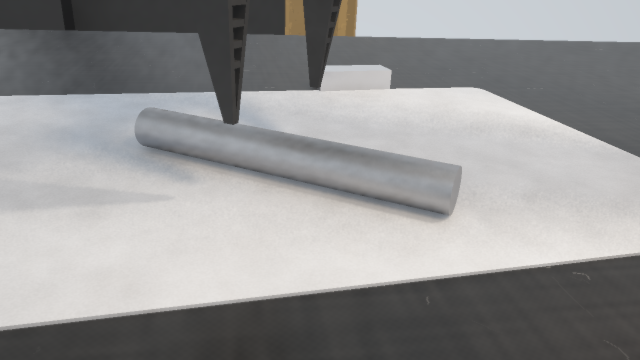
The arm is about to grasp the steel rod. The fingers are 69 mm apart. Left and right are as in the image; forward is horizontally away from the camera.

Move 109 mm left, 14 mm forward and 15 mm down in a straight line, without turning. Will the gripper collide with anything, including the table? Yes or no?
No
